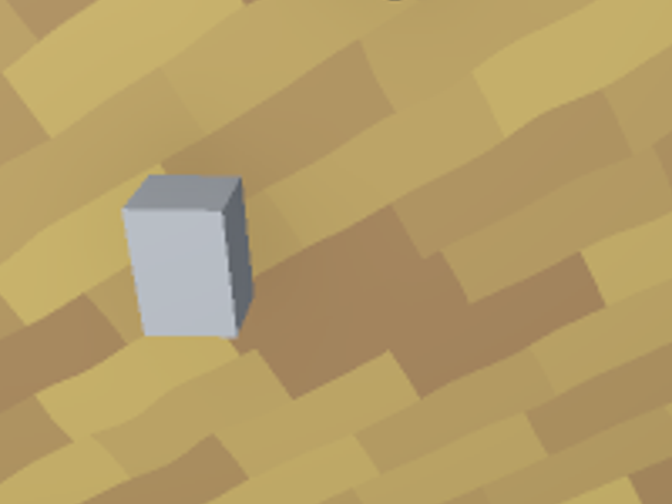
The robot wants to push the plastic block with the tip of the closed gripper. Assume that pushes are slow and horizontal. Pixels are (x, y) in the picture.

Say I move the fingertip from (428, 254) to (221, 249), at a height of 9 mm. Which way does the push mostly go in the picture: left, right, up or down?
left

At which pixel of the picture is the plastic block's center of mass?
(193, 255)

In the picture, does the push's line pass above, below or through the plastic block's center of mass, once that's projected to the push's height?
Through it

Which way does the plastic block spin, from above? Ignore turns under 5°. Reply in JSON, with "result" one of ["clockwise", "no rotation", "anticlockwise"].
{"result": "no rotation"}
